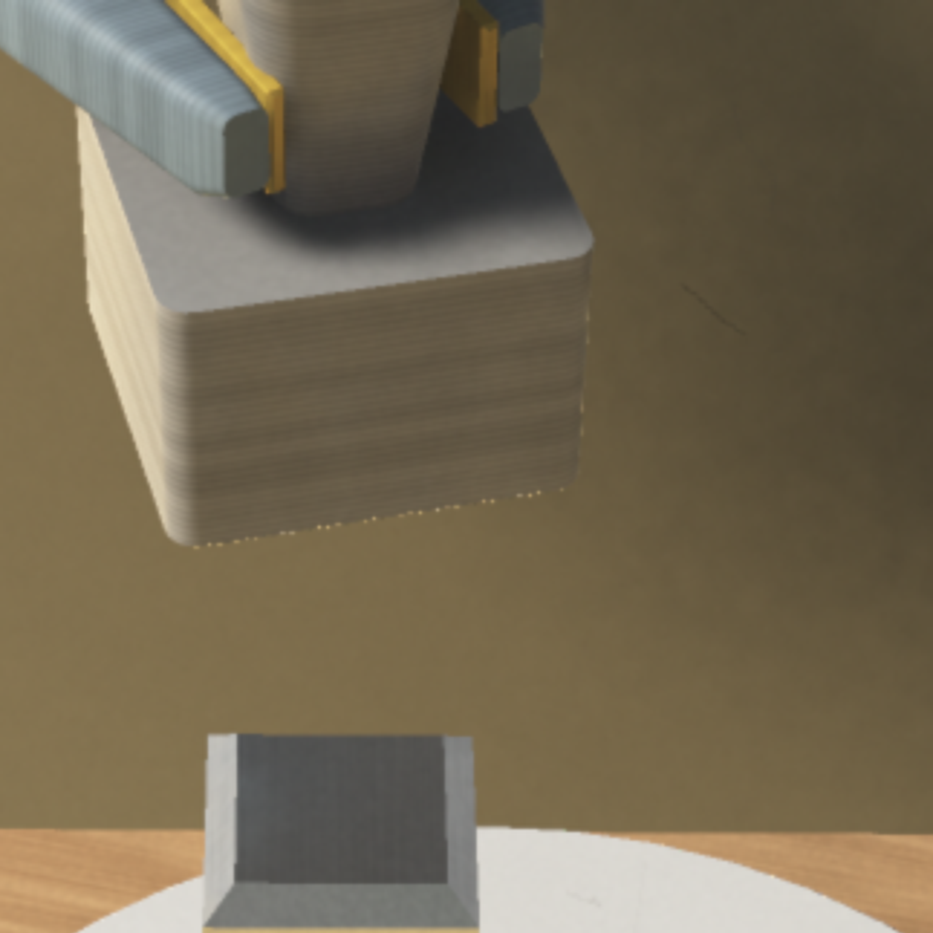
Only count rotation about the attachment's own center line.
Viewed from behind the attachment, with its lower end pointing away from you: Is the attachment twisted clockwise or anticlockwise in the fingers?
Clockwise
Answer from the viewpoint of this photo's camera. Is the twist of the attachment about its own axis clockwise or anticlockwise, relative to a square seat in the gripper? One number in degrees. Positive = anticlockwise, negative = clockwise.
-15
